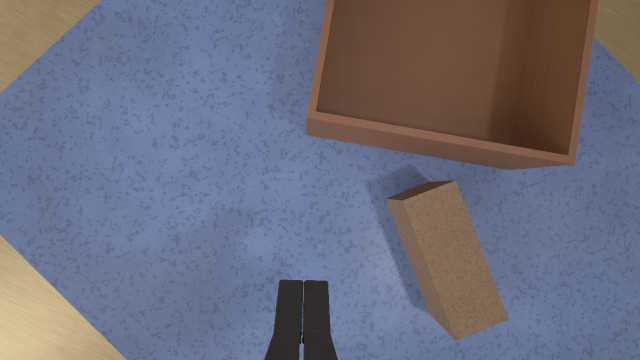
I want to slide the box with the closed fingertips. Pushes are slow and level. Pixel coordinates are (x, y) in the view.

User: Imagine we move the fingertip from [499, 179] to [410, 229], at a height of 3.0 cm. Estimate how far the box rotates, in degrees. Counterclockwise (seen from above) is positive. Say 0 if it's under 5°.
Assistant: 47
